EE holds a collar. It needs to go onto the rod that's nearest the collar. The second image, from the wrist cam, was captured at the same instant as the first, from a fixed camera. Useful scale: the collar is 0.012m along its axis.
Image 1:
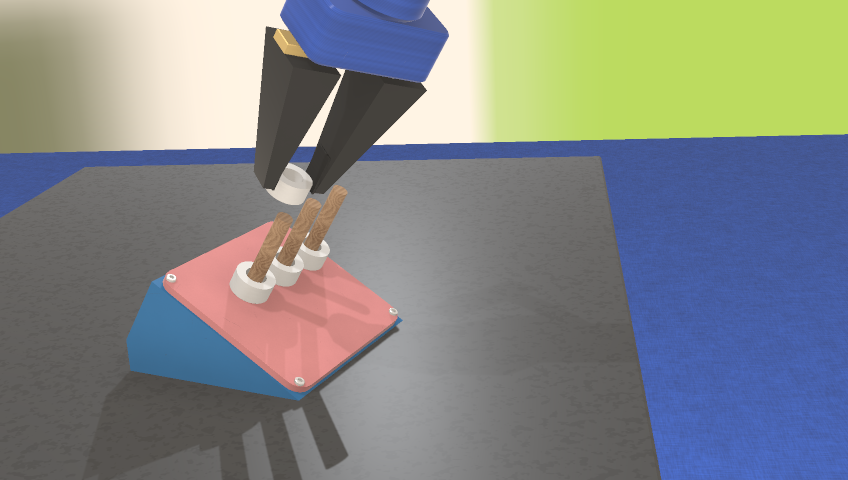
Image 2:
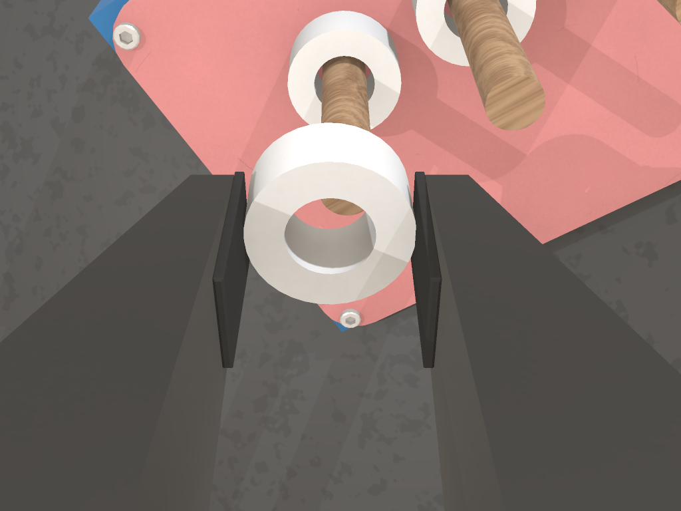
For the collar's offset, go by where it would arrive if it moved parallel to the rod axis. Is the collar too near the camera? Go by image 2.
Yes
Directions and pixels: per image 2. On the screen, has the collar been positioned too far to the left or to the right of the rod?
It has been positioned too far to the left.
